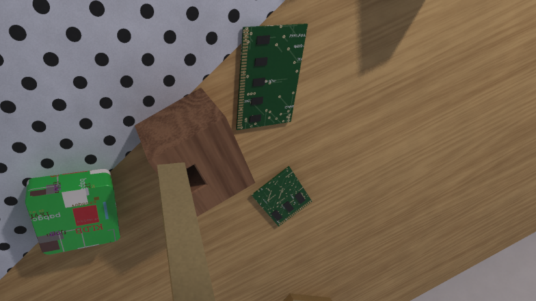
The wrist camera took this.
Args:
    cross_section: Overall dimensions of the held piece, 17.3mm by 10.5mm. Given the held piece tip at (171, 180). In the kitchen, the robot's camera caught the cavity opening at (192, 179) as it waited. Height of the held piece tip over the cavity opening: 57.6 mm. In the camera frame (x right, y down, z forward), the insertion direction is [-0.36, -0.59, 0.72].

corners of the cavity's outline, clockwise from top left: (177, 174), (194, 165), (206, 184), (190, 193)
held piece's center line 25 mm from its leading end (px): (179, 226)
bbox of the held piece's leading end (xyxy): [157, 161, 185, 197]
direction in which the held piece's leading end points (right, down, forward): [-0.22, -0.66, 0.72]
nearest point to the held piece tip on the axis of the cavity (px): (225, 244)
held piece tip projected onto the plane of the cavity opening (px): (144, 117)
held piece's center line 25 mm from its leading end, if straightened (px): (189, 221)

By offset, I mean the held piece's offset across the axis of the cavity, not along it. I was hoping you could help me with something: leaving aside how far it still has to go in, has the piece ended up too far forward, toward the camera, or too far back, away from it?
forward

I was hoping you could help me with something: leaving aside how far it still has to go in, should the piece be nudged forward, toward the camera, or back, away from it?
back

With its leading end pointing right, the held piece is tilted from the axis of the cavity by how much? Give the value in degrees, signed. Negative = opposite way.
9

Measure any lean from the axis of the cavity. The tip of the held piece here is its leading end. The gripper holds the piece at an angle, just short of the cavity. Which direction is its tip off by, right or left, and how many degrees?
Right, 9 degrees

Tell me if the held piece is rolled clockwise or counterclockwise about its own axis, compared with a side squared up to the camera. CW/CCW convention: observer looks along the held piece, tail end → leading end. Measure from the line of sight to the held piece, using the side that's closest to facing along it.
clockwise

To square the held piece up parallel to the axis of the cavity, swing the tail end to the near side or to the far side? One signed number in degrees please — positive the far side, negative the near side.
-1

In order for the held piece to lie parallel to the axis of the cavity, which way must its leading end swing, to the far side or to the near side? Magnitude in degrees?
1 degree to the far side

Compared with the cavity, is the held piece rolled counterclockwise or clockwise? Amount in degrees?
24 degrees clockwise

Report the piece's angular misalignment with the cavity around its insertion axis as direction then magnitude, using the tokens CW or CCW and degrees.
CW 24
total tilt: 9 degrees
